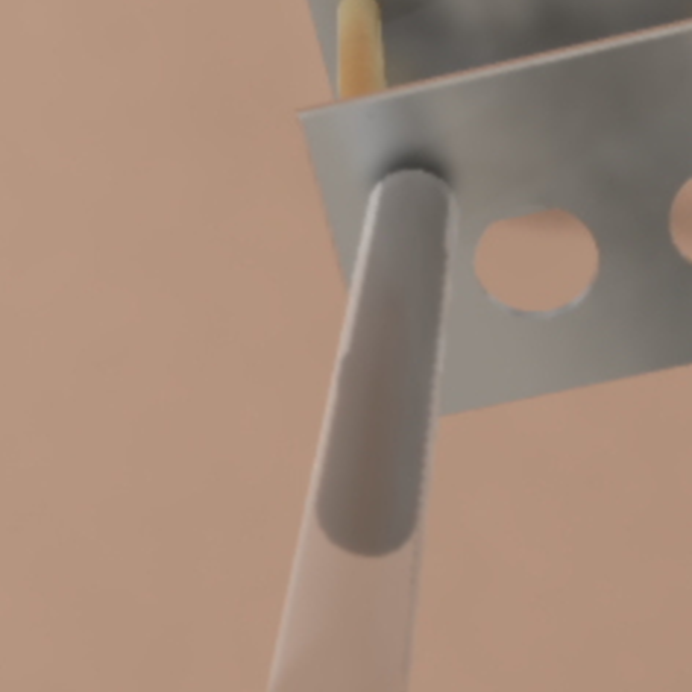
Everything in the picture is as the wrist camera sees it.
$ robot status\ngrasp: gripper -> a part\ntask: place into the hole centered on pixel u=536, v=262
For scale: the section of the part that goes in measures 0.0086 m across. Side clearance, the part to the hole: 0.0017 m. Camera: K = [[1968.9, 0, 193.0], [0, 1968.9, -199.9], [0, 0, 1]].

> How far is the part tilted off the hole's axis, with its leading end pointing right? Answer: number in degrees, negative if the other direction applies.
6

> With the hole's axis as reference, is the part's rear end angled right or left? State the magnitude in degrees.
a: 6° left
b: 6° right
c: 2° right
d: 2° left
a

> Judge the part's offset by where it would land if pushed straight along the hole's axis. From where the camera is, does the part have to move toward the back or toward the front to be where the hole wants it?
back

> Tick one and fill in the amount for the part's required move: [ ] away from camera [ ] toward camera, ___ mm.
Away from camera, 8.5 mm

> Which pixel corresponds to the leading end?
(414, 206)

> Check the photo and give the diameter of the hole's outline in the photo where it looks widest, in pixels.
124

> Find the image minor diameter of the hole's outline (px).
113

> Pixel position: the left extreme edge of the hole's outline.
(474, 270)

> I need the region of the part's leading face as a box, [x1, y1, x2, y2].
[374, 169, 454, 243]

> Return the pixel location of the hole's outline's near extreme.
(527, 206)

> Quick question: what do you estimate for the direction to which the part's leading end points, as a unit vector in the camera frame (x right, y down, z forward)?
[0.17, -0.23, 0.96]

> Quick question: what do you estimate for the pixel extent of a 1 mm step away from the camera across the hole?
9.4

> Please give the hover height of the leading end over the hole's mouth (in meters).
0.0020

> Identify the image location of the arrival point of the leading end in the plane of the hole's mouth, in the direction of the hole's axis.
(413, 197)

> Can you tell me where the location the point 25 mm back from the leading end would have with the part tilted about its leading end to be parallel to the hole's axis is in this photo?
(426, 333)

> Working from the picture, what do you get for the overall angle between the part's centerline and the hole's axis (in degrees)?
6
